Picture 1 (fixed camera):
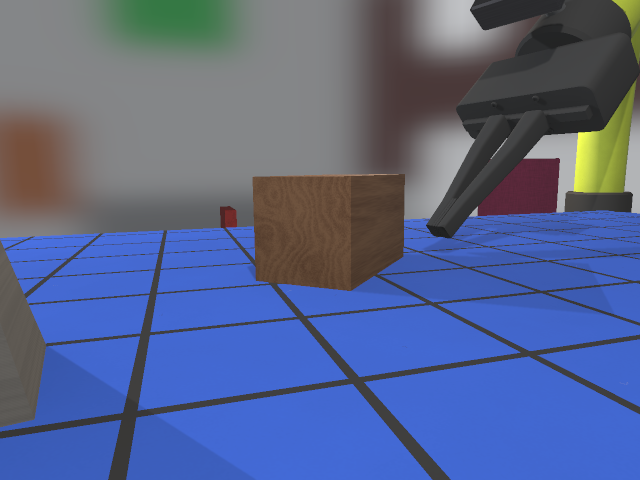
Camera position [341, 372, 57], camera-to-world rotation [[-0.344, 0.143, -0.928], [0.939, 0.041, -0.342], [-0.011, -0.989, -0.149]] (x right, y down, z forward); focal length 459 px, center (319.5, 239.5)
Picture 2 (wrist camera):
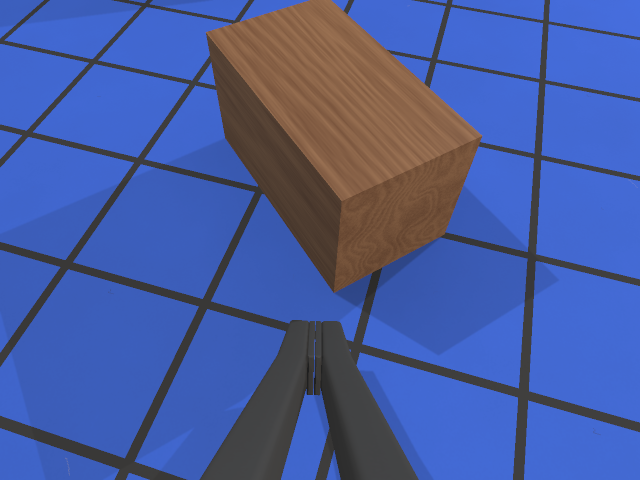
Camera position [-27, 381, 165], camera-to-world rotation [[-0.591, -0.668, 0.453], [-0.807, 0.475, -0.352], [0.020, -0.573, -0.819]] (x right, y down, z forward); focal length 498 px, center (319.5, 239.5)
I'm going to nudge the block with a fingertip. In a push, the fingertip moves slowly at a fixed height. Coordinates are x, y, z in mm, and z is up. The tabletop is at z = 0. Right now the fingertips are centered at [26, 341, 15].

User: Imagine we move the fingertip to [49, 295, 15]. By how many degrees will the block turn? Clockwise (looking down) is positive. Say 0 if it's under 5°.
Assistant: -14

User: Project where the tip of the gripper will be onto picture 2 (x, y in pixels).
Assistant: [377, 224]

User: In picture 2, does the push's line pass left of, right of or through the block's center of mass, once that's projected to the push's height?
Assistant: Right of it
